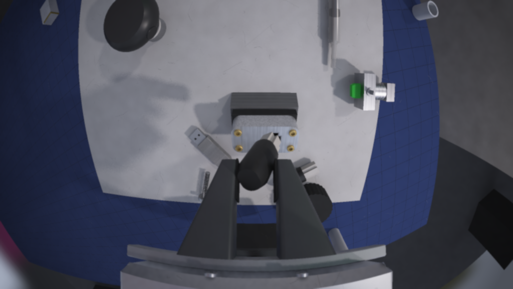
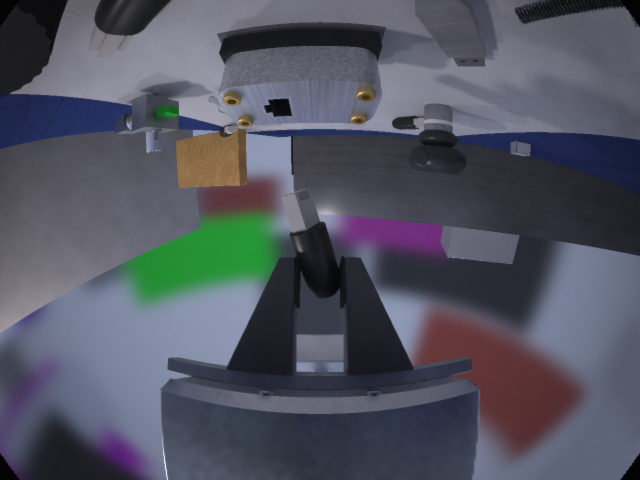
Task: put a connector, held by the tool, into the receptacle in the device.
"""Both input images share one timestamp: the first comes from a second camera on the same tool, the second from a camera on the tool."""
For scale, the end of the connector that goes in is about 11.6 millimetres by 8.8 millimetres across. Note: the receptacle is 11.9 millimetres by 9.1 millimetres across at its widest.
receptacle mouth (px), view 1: (273, 138)
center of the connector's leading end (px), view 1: (271, 141)
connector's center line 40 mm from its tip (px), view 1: (252, 175)
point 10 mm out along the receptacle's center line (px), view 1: (274, 147)
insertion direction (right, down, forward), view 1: [0.00, -0.65, 0.76]
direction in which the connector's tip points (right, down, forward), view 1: [0.29, -0.40, 0.87]
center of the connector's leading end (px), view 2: (295, 191)
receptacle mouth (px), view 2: (280, 108)
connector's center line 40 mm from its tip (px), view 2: (324, 282)
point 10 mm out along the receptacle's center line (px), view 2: (279, 132)
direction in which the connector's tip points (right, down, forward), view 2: [-0.29, -0.93, -0.24]
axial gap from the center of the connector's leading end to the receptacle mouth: 26.5 mm
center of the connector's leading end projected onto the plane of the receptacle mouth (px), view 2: (297, 131)
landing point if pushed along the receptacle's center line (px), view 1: (269, 118)
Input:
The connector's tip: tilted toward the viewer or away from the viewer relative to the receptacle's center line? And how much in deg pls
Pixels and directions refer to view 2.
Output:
toward, 13.1°
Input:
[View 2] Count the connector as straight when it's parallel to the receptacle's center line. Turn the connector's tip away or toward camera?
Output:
away
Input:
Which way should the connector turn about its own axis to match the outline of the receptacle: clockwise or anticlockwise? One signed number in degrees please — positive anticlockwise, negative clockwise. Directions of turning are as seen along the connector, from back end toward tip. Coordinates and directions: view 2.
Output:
-29.6
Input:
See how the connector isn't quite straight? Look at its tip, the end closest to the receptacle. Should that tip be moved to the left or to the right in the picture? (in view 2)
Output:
Right
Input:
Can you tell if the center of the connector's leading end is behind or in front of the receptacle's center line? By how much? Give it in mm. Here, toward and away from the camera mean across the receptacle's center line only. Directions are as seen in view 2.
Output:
behind, 18.5 mm
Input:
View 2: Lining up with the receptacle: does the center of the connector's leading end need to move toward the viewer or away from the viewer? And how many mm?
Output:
toward, 18.5 mm
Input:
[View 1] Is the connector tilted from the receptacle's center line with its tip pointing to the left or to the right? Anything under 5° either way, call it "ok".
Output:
right
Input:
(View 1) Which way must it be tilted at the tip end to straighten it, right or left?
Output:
left
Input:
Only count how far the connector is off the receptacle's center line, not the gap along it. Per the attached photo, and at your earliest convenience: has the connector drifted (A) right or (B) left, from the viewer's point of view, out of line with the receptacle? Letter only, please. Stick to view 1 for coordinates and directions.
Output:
B
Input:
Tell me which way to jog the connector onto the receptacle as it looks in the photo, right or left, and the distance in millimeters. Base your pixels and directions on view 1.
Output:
Right, 1.6 millimeters
